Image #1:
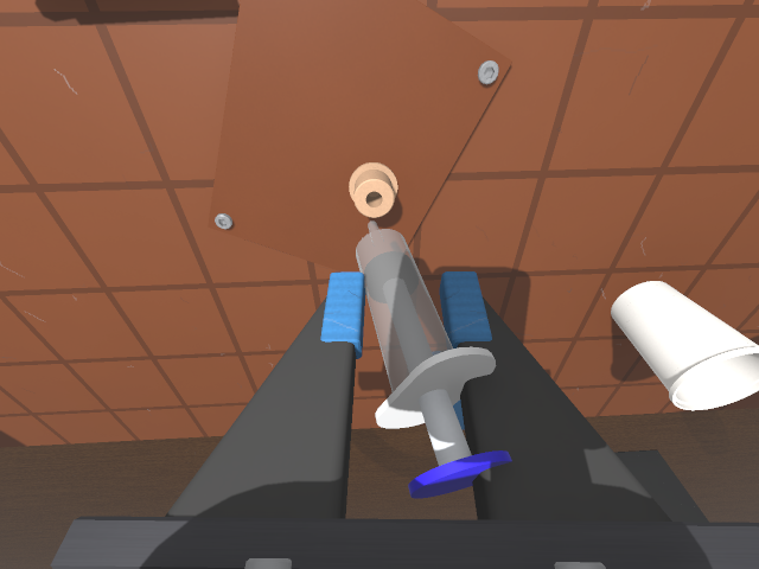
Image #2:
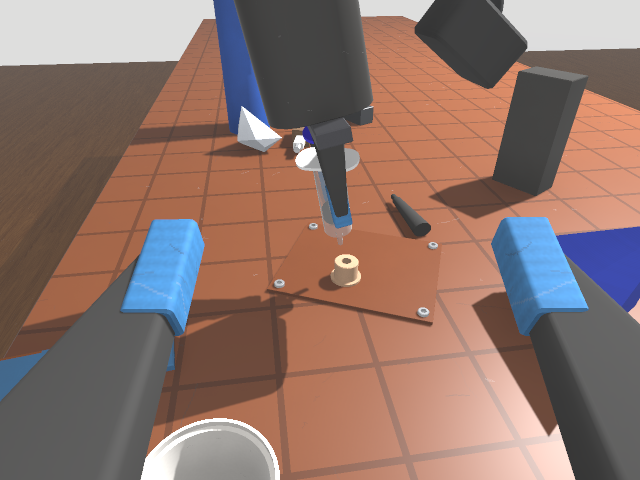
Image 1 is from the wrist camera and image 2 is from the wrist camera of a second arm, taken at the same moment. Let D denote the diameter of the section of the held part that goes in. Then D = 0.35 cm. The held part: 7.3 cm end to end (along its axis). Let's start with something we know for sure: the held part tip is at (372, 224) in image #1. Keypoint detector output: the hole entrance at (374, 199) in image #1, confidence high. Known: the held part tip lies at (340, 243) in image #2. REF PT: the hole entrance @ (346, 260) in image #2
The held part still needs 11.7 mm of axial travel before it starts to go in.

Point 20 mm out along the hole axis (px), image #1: (376, 226)
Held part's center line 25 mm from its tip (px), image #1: (391, 280)
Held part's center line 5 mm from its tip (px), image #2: (339, 237)
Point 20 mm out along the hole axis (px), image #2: (347, 231)
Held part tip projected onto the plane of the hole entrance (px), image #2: (340, 260)
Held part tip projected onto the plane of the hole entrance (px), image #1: (371, 209)
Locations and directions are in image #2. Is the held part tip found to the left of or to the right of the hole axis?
Left
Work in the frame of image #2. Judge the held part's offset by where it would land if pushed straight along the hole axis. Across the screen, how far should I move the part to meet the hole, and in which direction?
3.6 mm to the right
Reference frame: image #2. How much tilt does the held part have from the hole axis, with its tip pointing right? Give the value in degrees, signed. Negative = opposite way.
7.5
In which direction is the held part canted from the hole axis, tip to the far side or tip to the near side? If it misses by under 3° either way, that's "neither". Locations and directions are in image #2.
Far side
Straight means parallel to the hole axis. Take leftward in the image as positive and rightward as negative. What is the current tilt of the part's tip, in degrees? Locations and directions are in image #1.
10.1°
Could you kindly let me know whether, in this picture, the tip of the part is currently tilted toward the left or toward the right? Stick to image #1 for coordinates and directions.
The tip is tilted toward the left.
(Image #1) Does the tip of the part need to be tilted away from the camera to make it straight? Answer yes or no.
yes
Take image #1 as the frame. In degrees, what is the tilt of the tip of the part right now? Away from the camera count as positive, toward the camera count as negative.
-10.5°
